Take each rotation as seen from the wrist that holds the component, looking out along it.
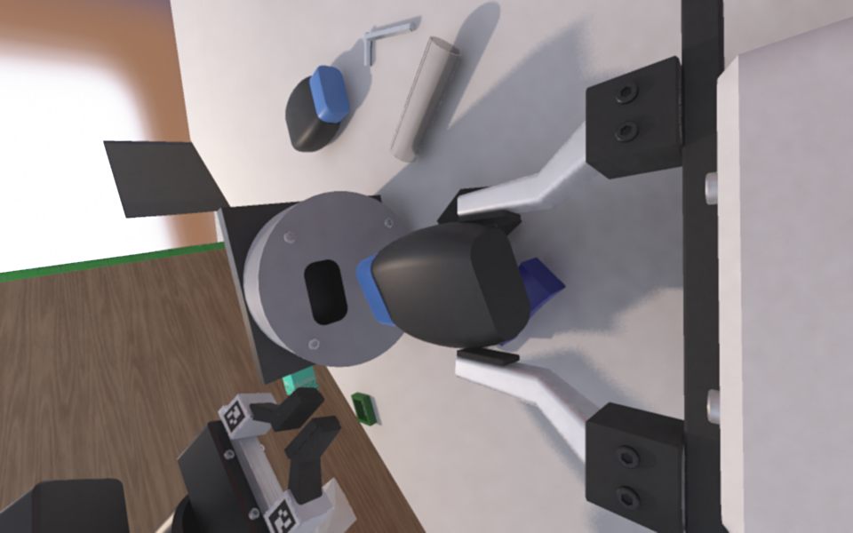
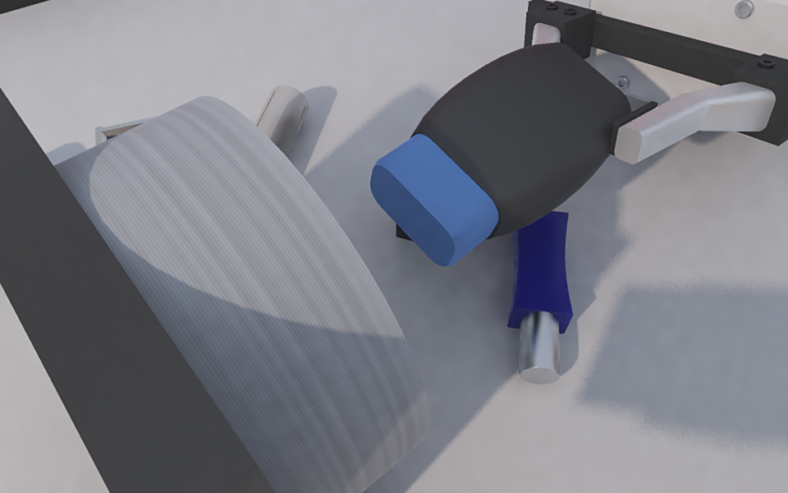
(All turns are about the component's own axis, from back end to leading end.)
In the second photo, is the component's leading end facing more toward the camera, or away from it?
toward
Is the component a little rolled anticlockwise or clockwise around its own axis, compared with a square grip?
anticlockwise
